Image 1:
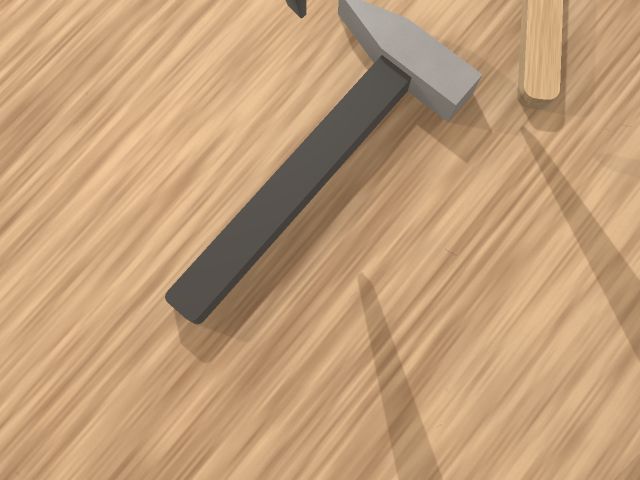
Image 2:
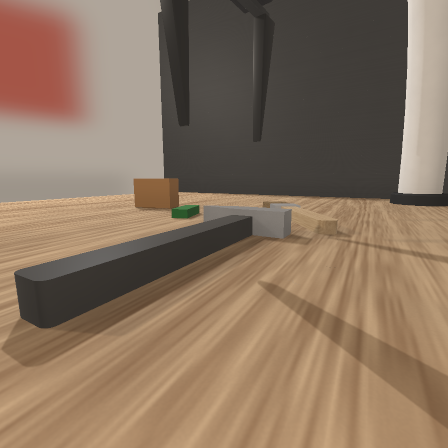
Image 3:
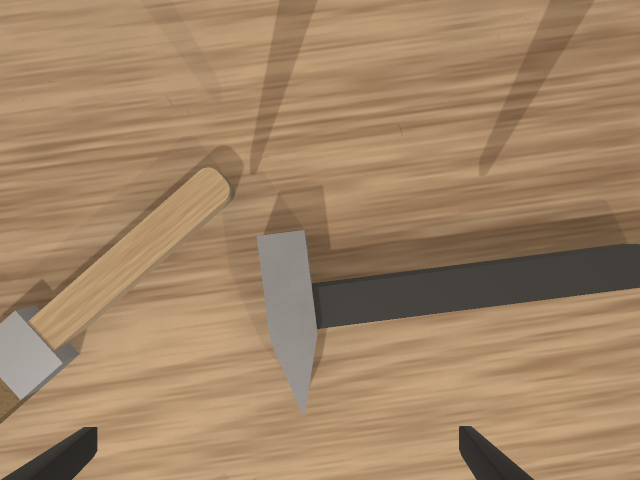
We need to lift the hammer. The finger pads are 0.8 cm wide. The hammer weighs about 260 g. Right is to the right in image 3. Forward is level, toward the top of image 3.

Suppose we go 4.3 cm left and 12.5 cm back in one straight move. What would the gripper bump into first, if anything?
Nothing
